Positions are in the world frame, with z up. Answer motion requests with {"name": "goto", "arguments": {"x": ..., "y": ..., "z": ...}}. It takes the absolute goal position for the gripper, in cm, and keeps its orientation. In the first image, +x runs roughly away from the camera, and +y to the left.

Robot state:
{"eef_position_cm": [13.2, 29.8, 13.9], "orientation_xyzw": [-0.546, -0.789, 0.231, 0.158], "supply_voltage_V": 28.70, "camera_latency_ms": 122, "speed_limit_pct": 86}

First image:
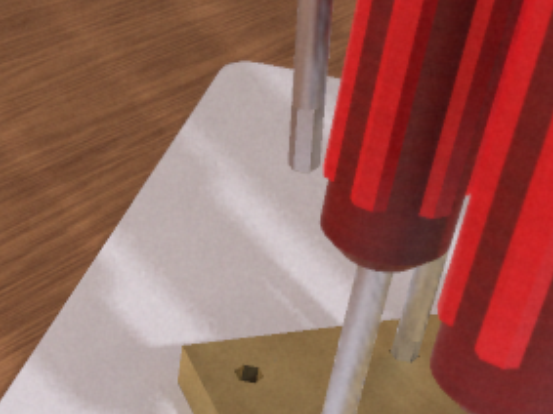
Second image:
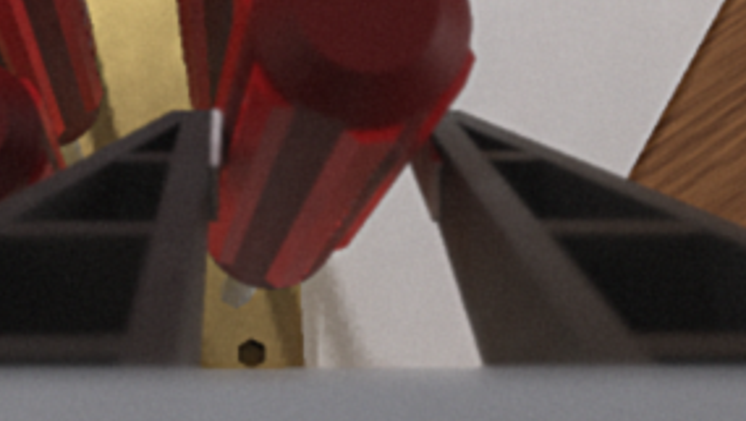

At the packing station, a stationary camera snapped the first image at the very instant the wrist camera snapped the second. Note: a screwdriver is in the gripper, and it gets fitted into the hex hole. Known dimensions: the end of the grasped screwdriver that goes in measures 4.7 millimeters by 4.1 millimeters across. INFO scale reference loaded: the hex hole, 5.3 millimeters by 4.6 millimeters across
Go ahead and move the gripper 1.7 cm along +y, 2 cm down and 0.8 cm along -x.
{"name": "goto", "arguments": {"x": 12.4, "y": 31.5, "z": 11.9}}
